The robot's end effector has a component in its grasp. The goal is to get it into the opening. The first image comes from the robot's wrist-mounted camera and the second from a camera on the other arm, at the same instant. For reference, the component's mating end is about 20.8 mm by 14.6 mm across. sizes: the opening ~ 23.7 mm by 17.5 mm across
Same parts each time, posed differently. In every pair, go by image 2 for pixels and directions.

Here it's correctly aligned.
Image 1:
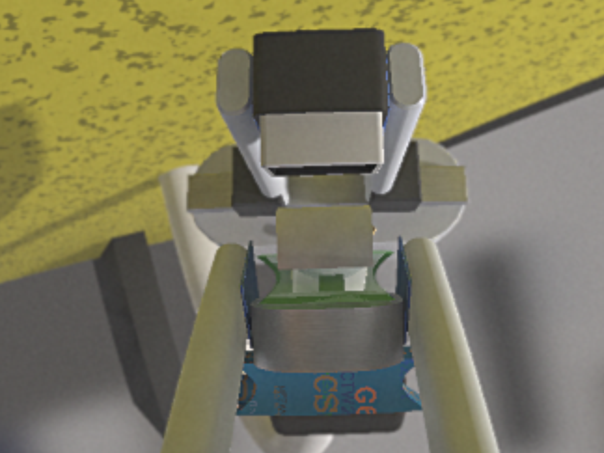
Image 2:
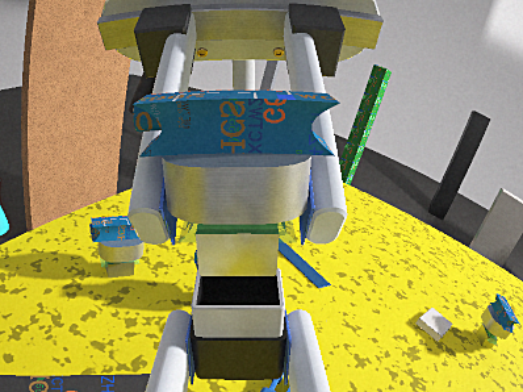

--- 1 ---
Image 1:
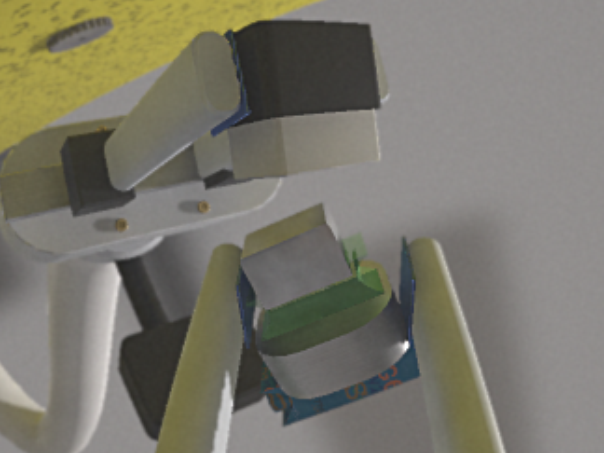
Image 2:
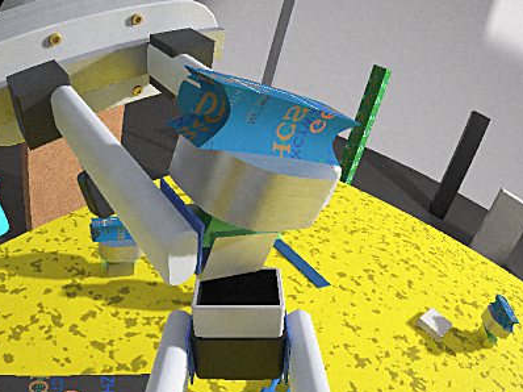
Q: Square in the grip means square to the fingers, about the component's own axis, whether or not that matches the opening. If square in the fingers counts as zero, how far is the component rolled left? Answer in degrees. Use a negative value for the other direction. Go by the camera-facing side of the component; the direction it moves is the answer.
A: 4
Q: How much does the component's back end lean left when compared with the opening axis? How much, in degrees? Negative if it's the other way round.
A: -20
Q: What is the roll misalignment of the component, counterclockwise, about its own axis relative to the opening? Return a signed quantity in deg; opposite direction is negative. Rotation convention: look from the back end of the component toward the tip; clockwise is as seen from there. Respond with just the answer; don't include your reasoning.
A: 38
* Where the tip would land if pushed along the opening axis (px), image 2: (218, 294)
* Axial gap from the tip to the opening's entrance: 12.3 mm

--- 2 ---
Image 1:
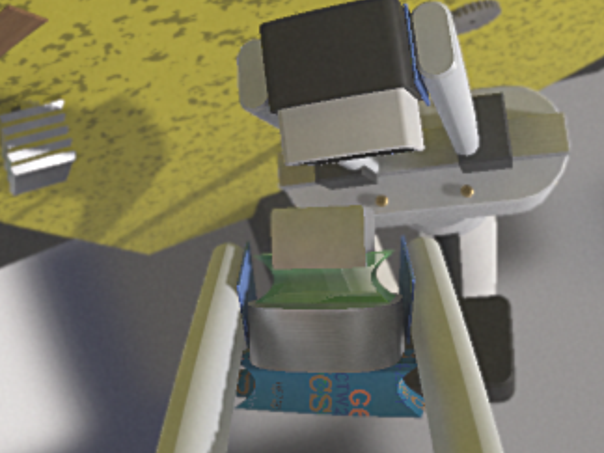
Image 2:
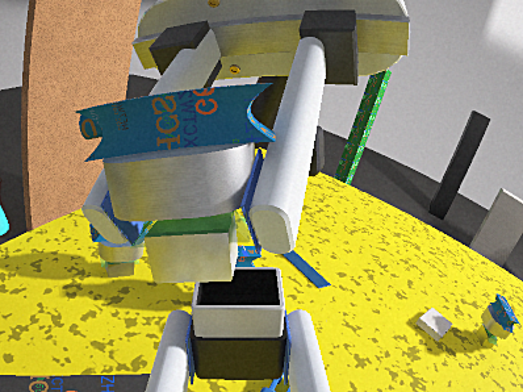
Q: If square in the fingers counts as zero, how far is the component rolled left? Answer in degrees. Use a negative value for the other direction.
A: -13
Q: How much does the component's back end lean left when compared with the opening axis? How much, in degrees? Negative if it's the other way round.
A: 4
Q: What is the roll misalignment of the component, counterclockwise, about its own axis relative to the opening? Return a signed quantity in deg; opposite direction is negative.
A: -5
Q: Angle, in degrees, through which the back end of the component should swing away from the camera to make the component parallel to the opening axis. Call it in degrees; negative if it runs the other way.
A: -7
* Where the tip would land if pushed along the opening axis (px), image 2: (200, 298)
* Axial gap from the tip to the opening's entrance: 10.2 mm

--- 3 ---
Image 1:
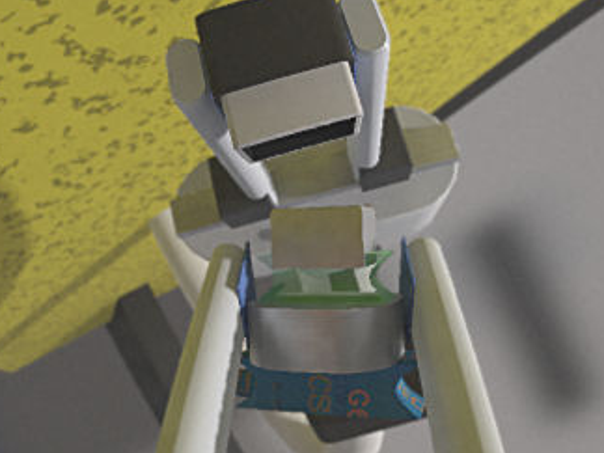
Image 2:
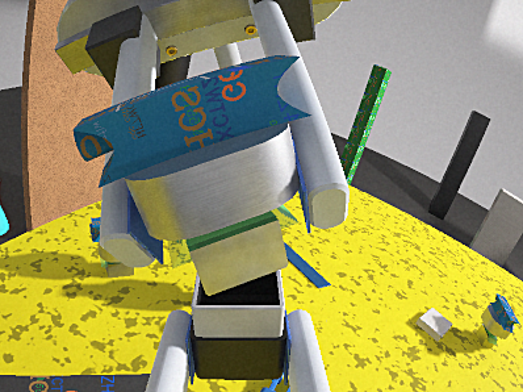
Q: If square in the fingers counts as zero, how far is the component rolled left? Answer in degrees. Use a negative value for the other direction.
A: -15
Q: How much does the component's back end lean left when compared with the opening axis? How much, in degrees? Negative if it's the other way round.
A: 14
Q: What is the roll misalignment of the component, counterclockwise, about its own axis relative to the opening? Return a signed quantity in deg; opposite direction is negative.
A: 15
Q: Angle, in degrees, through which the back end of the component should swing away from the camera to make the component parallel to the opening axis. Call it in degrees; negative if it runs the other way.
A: 1
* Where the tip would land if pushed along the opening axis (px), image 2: (241, 309)
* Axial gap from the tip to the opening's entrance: 14.5 mm
